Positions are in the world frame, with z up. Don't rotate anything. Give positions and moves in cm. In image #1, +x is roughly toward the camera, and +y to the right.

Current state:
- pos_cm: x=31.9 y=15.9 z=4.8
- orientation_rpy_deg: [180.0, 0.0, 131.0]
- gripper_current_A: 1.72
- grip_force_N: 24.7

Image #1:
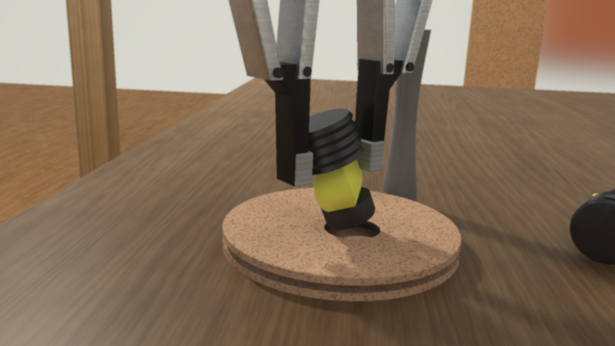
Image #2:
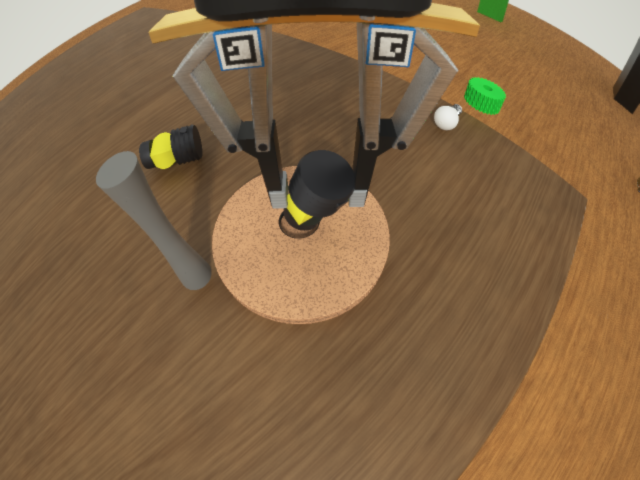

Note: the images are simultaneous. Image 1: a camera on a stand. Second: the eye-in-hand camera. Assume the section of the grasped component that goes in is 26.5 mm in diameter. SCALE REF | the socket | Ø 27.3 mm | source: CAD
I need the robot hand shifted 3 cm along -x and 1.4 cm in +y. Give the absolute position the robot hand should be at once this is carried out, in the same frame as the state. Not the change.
x=28.9 y=17.3 z=4.8
